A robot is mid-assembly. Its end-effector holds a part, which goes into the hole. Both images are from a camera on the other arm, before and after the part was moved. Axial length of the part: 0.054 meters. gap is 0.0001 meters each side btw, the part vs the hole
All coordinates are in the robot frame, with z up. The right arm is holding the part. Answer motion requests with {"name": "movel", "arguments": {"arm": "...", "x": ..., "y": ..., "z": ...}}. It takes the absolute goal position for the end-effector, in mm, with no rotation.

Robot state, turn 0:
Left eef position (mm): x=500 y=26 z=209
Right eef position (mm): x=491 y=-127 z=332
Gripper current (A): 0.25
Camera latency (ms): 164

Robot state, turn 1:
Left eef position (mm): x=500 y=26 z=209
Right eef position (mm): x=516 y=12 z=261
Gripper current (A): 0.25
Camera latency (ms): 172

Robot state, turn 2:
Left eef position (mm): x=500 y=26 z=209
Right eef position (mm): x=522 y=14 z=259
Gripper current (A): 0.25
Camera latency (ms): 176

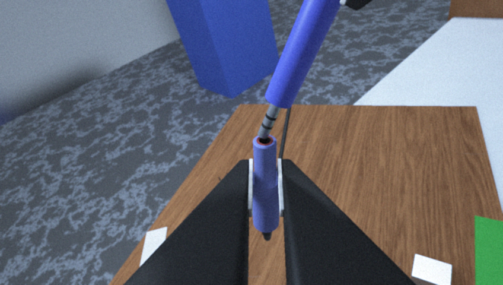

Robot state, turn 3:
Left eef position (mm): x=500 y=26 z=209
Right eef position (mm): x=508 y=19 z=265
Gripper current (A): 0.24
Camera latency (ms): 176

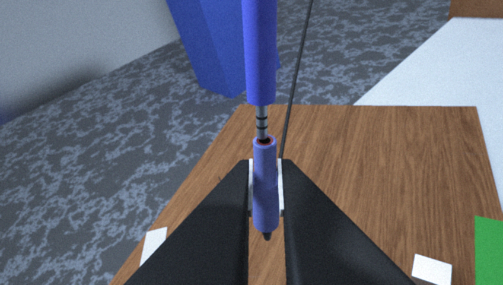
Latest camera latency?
176 ms

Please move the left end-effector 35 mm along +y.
{"name": "movel", "arguments": {"arm": "left", "x": 500, "y": 61, "z": 209}}

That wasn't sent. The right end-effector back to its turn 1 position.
{"name": "movel", "arguments": {"arm": "right", "x": 516, "y": 12, "z": 261}}
